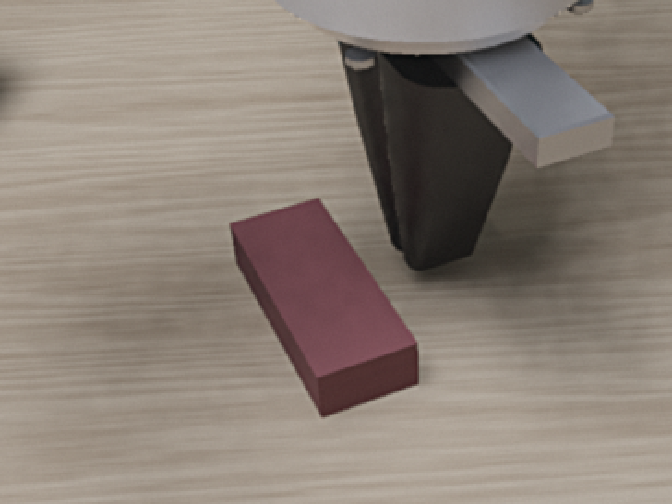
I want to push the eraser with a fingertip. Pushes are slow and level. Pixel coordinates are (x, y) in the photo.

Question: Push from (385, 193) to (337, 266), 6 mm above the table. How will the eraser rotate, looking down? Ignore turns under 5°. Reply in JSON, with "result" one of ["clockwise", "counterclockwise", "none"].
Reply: {"result": "counterclockwise"}
